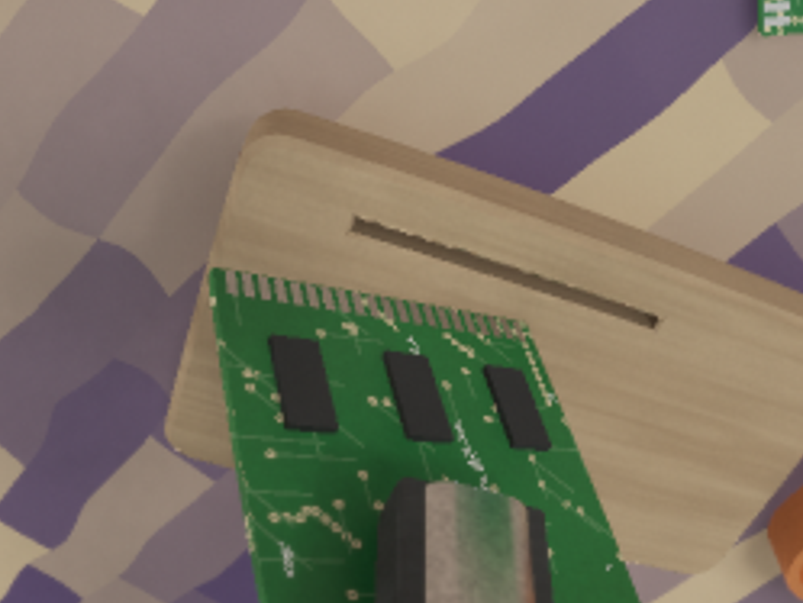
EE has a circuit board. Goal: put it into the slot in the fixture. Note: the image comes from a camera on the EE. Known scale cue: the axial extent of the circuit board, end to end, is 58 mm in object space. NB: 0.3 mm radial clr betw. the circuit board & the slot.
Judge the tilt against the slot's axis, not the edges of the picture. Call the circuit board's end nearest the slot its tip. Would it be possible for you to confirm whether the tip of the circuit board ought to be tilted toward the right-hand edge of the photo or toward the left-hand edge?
It ought to be tilted toward the right-hand edge.
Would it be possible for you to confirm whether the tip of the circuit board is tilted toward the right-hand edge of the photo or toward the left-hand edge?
It is tilted toward the left-hand edge.
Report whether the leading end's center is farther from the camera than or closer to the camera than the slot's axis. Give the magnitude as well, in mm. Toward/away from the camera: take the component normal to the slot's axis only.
closer, 3.6 mm
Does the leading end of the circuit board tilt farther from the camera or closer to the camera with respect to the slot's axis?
closer
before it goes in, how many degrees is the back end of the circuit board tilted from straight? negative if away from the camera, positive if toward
-19°
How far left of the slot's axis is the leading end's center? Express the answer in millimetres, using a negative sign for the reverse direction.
17.2
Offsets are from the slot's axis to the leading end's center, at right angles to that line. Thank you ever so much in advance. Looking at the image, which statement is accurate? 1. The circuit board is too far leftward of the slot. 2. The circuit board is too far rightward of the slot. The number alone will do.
1
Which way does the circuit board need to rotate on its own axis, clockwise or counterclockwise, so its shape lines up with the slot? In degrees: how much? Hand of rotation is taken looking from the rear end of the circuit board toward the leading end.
counterclockwise, 5°
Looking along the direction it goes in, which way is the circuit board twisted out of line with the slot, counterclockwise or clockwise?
It's twisted 5° clockwise out of line.
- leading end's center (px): (380, 299)
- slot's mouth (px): (513, 277)
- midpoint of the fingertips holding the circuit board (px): (440, 544)
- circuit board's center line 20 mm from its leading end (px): (420, 433)
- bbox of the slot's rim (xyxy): [349, 218, 661, 331]
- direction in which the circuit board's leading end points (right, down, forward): [-0.27, -0.78, 0.57]
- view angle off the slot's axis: 31°
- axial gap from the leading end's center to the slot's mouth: 7.2 mm
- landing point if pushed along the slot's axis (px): (380, 270)
